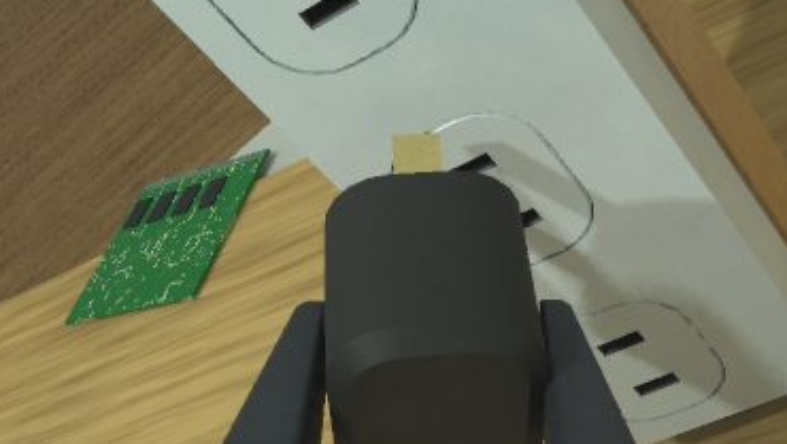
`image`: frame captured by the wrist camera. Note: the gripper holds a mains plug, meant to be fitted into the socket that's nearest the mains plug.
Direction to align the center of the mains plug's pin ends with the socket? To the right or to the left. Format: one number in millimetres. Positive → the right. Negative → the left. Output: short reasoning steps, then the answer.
Tip at (416, 171), socket at (493, 197)
Gap along the axis ≈ 5.9 mm
Pushed straight in, it lands at (419, 144)
Its miss has a component of 77.0 px to the left
Scale that way ≈ 6.89 px/mm
Offset = 77.0 / 6.89 = 11.2 mm
Final answer: 11.2
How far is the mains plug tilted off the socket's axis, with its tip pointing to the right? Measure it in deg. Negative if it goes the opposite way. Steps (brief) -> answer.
Tip at (416, 171)
30 mm back along its center line: (432, 336)
If it were straight, that would be at (400, 333)
The difference has a component of 31.3 px to the right
At about 8.32 px/mm, that's 31.3 / 8.32 = 3.8 mm
Its tail end leans asin(3.8 / 30) = 7° that way, so its tip points to the left
Final answer: -7
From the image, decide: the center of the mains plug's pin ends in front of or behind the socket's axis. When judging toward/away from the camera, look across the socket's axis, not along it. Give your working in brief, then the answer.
Tip at (416, 171), socket at (493, 197)
Gap along the axis ≈ 5.9 mm
Pushed straight in, it lands at (419, 144)
Its miss has a component of 48.3 px toward the viewer
Scale that way ≈ 5.21 px/mm
Offset = 48.3 / 5.21 = 9.3 mm
Final answer: in front
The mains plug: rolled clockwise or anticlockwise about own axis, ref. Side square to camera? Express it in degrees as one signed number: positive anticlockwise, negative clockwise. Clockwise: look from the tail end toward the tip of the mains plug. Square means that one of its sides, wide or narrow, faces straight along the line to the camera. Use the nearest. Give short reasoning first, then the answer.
Across its tip, its midline runs from (394, 172) to (439, 170)
Square to the camera, that would run from (394, 173) to (439, 169)
So it's rolled about 2° clockwise
Final answer: -2
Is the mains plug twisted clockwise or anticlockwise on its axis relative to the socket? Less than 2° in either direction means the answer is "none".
clockwise
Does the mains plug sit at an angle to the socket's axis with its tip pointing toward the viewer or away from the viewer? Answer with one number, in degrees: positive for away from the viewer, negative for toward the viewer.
-1
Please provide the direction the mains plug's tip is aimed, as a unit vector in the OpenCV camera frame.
[-0.12, -0.69, 0.71]
